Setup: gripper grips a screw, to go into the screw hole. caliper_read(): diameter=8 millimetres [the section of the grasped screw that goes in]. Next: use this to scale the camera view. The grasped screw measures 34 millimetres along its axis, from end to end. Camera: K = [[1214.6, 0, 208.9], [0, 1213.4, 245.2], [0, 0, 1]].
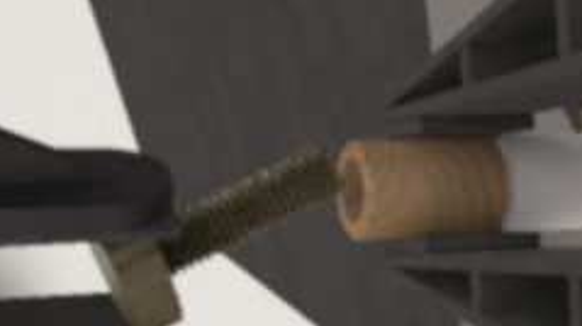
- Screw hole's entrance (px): [352, 190]
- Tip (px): [330, 168]
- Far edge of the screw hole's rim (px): [341, 190]
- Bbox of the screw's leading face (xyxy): [316, 143, 344, 193]
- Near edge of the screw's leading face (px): [338, 168]
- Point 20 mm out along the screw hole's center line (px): [213, 196]
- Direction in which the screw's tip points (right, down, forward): [0.88, -0.44, 0.18]
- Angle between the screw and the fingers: 23°
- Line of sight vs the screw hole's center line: 70°
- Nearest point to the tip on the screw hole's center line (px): [327, 191]
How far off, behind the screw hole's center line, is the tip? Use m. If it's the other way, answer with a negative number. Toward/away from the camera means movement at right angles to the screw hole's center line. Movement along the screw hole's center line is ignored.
-0.0014
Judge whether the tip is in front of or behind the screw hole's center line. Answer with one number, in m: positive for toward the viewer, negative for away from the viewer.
0.0014
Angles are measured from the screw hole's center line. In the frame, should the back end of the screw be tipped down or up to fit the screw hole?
up
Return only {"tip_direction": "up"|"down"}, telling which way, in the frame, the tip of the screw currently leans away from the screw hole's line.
{"tip_direction": "up"}
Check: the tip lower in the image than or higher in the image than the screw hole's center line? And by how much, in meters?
Higher, 0.0031 m
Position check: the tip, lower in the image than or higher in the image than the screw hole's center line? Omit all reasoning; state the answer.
Higher
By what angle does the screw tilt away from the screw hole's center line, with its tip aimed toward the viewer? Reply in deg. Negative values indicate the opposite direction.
0
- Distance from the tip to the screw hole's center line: 0.0034 m
